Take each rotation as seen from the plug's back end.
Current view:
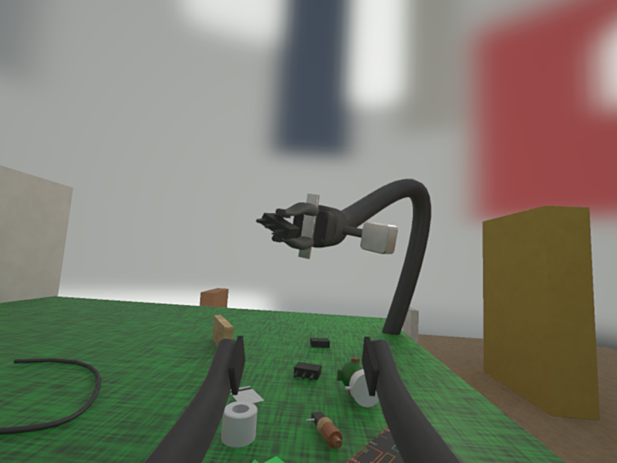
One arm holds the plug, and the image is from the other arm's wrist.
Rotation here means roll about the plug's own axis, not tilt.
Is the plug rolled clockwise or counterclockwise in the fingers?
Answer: counterclockwise
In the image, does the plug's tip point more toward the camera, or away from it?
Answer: toward
